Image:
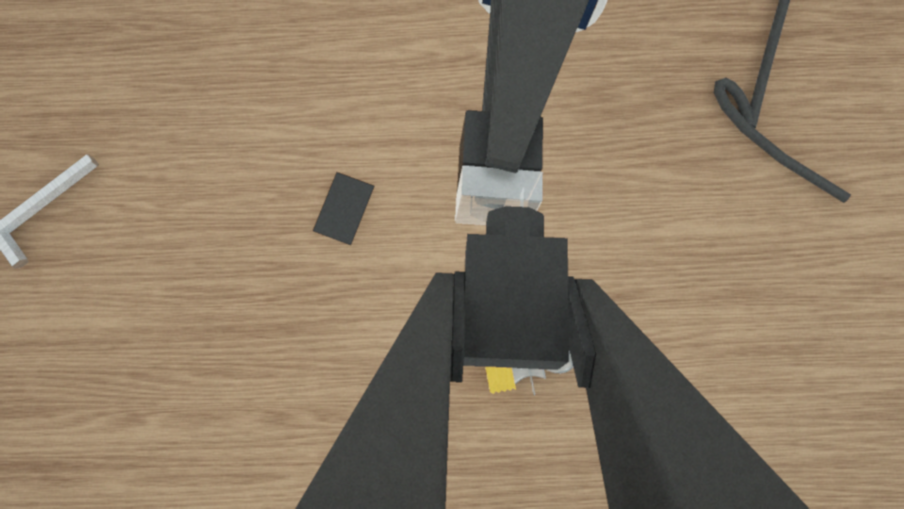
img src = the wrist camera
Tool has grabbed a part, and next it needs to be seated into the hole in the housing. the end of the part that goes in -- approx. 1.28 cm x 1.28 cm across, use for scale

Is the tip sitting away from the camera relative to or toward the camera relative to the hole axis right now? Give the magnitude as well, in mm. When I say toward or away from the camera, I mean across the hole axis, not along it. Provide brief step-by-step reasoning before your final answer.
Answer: Tip at [514, 216], hole at [496, 213]
Gap along the axis ≈ 6.7 mm
Pushed straight in, it lands at [515, 189]
Its miss has a component of 25.0 px toward the camera
Scale that way ≈ 1.53 px/mm
Offset = 25.0 / 1.53 = 16.3 mm
Answer: Toward, 16.3 mm
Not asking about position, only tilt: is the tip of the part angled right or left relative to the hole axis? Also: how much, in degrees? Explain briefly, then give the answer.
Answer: Tip at [514, 216]
30 mm back along its center line: [512, 346]
If it were straight, that would be at [511, 346]
The difference has a component of 1.6 px right
At about 4.66 px/mm, that's 1.6 / 4.66 = 0.3 mm
Its back end leans asin(0.3 / 30) = 1° that way, so its tip points left
Answer: Left, 1 degree
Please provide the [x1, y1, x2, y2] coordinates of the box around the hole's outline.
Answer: [470, 203, 522, 222]
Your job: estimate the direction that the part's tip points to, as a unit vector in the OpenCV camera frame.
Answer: [0.04, -0.96, 0.29]
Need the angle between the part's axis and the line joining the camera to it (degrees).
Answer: 69 degrees
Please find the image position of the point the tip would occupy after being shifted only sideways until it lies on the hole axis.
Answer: [495, 238]
